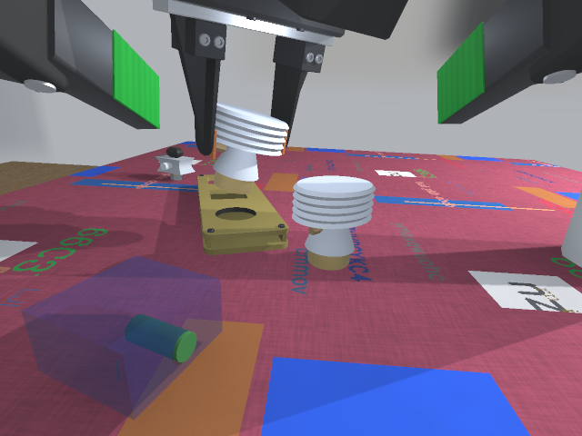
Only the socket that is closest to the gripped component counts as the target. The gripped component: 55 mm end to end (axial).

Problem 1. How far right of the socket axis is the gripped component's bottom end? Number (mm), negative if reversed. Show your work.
Lower end at (232, 186), socket at (235, 213)
Gap along the axis ≈ 24.8 mm
Pushed straight in, it lands at (233, 218)
Its miss has a component of 2.7 px left
Scale that way ≈ 1.29 px/mm
Offset = 2.7 / 1.29 = 2.1 mm
=> -2.1
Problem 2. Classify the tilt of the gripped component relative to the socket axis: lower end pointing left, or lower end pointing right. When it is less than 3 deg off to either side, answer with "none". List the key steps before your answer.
Lower end at (232, 186)
50 mm back along its center line: (248, 119)
If it were straight, that would be at (231, 116)
The difference has a component of 17.6 px right
At about 1.47 px/mm, that's 17.6 / 1.47 = 12.0 mm
Its tail end leans asin(12.0 / 50) = 14° that way, so its lower end points left
=> Left
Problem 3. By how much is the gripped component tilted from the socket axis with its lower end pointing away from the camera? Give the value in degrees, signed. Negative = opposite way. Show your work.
If it were straight, the gripped component would be seen about 76° from end-on
It's seen about 71° from end-on
Its tail end leans 76 - 71 = 5° towards the camera, so its lower end points away from the camera
=> +5
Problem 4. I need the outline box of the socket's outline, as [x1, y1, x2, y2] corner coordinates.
[215, 207, 256, 220]
